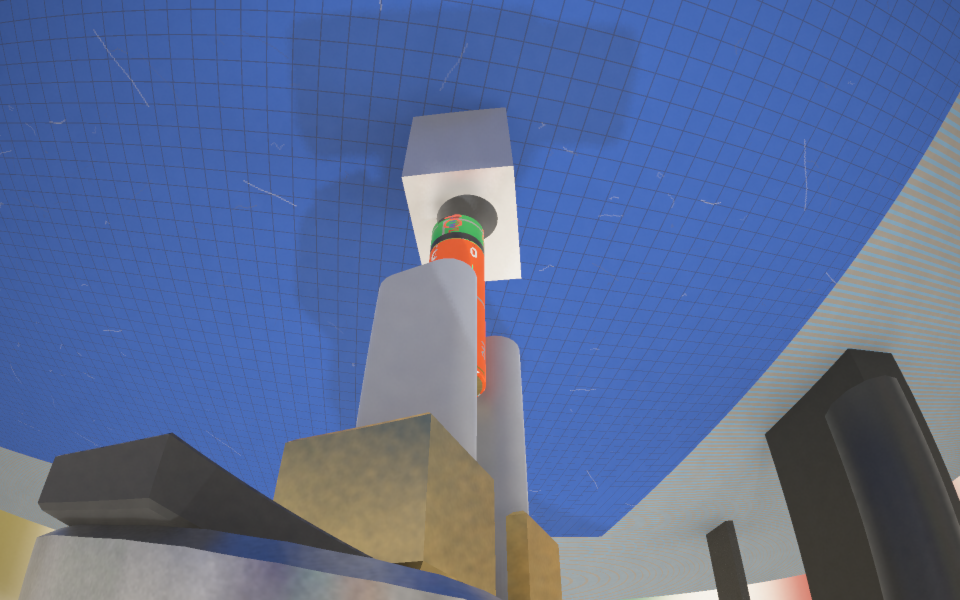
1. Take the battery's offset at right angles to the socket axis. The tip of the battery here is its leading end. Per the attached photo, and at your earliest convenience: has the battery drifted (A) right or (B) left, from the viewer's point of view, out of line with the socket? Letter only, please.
B
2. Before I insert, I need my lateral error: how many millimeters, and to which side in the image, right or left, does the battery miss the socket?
2.5 mm, left
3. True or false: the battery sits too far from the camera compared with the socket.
True
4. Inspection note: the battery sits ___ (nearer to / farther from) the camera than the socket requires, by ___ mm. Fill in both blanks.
Farther from, 0.6 mm
